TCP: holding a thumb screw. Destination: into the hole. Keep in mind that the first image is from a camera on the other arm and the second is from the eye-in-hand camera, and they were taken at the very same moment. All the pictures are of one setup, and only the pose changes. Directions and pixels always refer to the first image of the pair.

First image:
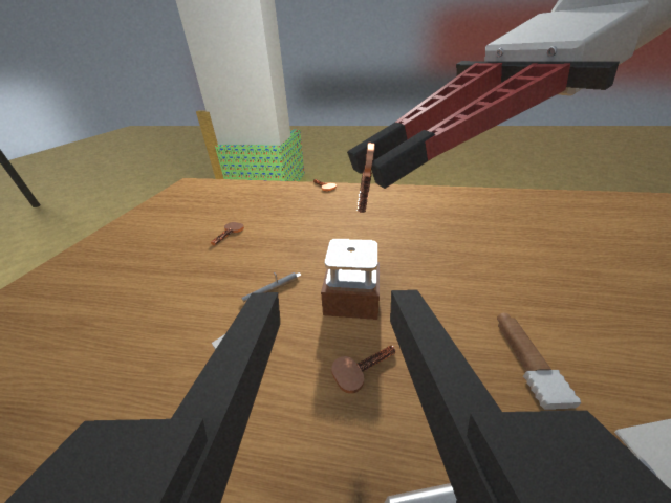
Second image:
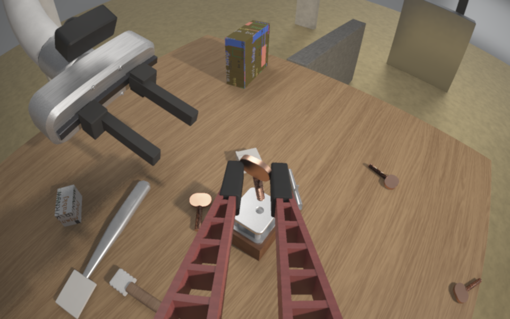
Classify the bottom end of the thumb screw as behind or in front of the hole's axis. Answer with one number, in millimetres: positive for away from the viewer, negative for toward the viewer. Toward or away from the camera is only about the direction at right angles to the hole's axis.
4

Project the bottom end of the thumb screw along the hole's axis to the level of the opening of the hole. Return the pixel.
(360, 246)

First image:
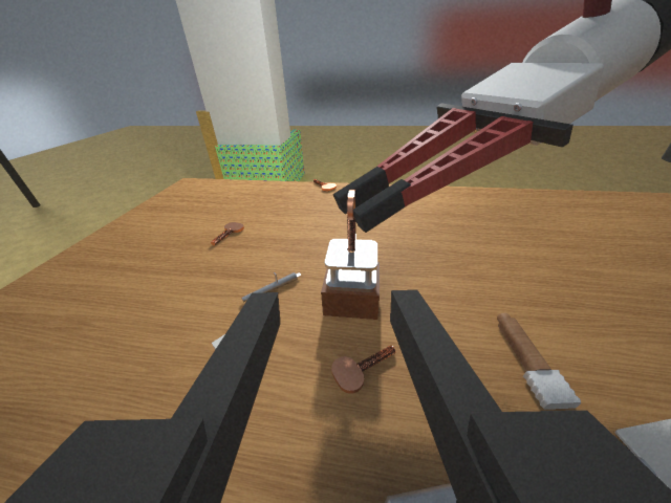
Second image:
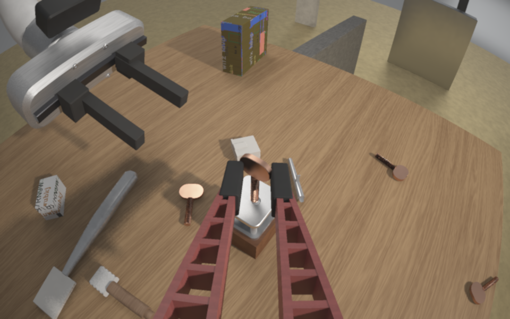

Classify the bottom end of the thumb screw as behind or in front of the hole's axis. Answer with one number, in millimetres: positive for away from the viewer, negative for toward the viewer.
-1

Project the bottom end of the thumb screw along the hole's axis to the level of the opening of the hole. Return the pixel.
(351, 250)

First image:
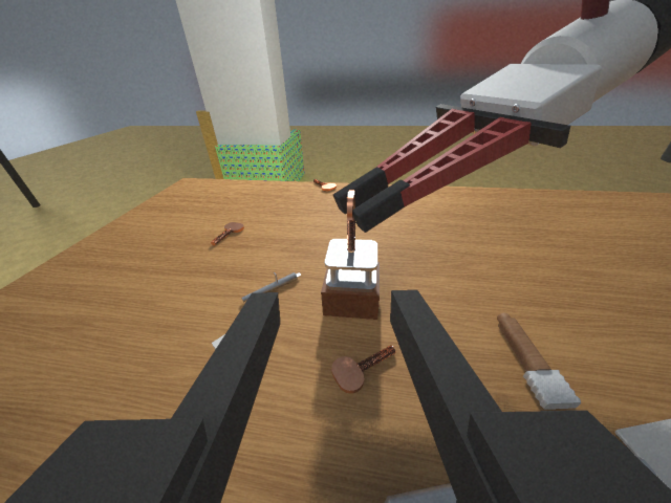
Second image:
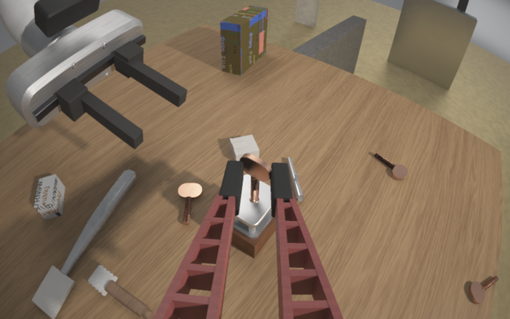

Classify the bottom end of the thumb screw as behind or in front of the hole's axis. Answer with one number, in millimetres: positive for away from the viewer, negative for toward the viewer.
0

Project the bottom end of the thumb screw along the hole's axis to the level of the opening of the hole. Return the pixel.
(351, 249)

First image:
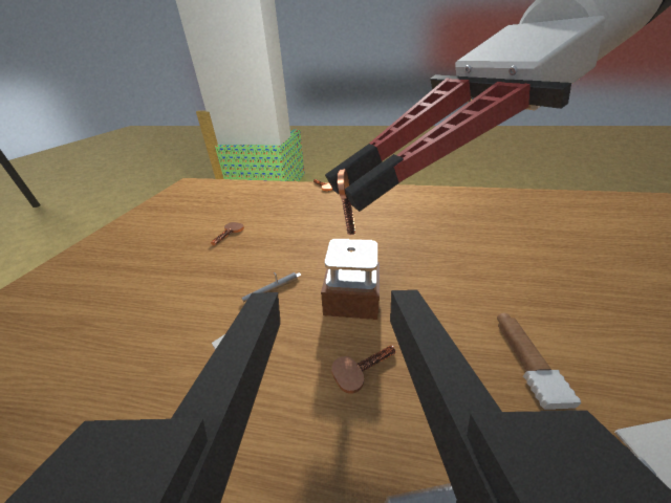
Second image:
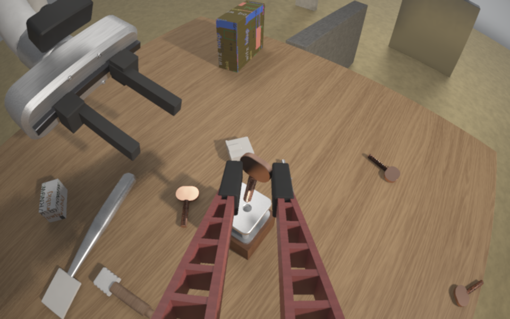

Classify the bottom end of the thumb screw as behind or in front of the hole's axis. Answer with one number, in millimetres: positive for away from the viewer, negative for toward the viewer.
0

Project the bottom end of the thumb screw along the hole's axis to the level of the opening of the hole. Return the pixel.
(351, 249)
